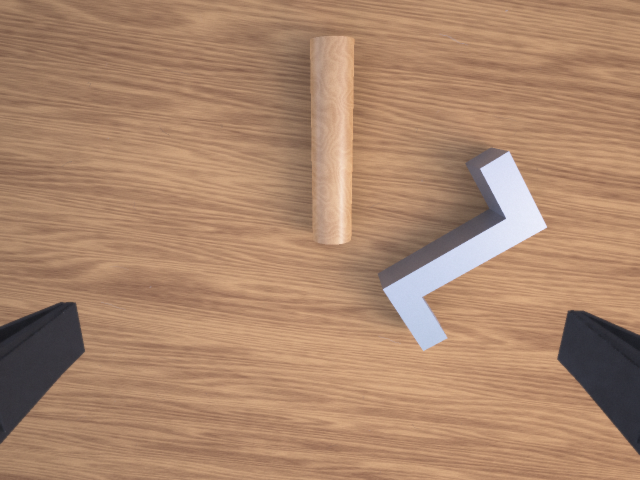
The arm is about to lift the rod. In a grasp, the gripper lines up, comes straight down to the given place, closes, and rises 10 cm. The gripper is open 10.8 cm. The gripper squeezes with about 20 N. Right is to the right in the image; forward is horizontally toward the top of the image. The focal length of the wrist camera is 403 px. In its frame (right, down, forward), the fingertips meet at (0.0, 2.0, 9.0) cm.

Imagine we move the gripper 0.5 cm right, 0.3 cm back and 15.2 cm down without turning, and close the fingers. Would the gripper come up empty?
Yes.
